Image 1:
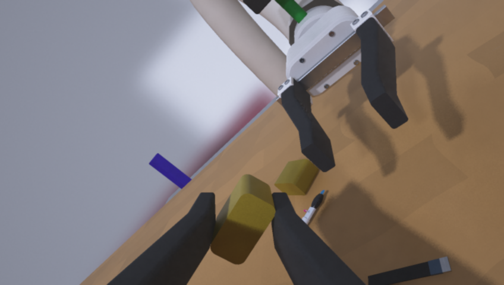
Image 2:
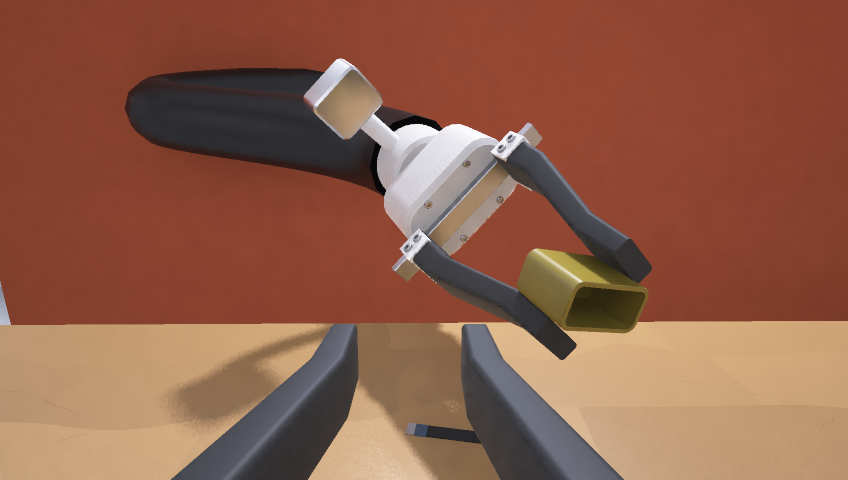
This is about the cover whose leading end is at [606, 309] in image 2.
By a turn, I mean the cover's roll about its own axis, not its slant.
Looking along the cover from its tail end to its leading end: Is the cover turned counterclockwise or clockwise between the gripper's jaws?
clockwise
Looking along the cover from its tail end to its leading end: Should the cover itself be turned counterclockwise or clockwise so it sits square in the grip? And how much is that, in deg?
counterclockwise, 31°
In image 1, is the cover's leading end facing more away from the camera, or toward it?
away
